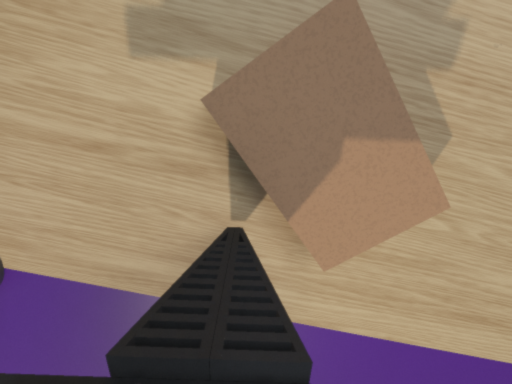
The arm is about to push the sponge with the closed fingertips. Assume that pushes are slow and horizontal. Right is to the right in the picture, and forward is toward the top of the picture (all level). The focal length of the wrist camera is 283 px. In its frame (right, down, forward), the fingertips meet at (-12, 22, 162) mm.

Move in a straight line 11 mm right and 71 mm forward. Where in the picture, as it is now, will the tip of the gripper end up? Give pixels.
(254, 100)

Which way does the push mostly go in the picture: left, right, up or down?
up

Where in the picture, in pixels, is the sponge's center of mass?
(327, 149)

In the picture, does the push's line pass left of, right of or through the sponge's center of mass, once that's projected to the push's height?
Left of it

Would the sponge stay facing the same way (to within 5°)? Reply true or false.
false
